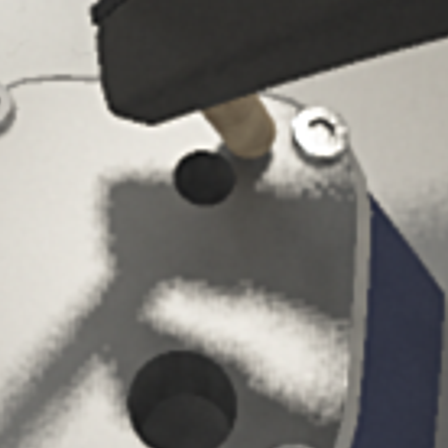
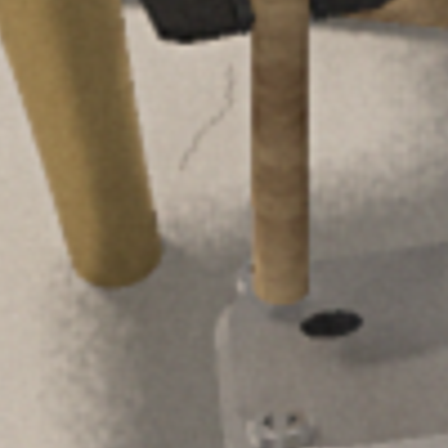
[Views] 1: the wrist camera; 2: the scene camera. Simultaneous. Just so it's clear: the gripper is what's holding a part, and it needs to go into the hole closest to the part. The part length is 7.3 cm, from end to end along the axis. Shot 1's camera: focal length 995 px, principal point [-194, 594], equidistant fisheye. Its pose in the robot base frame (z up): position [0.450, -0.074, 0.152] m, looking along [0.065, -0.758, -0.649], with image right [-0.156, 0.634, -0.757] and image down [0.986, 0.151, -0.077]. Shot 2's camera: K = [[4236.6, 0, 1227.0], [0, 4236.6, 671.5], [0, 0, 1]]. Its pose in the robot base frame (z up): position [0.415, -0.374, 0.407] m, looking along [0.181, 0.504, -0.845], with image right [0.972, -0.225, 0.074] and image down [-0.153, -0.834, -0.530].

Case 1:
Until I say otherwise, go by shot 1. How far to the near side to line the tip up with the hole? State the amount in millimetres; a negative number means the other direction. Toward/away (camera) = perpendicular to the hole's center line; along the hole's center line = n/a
4.0
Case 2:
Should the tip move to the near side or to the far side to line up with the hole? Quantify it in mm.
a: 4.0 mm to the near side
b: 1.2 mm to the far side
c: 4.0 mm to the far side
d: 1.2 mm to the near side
a
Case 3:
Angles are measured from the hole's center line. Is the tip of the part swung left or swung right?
It's swung right.
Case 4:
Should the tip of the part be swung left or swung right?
It should be swung left.
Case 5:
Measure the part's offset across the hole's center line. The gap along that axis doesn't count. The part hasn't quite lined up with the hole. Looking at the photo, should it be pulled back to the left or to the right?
It should be pulled back to the left.
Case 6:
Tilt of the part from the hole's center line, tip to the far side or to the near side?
far side
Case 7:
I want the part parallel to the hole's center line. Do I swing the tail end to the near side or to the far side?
far side
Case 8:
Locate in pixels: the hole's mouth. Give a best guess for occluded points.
[204, 177]
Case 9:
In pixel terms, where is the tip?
[249, 131]
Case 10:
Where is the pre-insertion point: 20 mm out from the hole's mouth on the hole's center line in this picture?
[197, 78]
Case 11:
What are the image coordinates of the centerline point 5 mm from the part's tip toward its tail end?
[237, 113]
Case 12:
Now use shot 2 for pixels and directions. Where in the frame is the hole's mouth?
[331, 324]
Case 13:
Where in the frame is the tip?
[281, 287]
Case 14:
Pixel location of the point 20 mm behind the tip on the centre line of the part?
[280, 122]
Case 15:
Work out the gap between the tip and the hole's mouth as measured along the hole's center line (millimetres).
2.6 mm
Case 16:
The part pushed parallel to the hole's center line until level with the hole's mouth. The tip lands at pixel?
[285, 311]
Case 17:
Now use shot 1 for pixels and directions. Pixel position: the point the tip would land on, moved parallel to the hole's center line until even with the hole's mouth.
[249, 143]
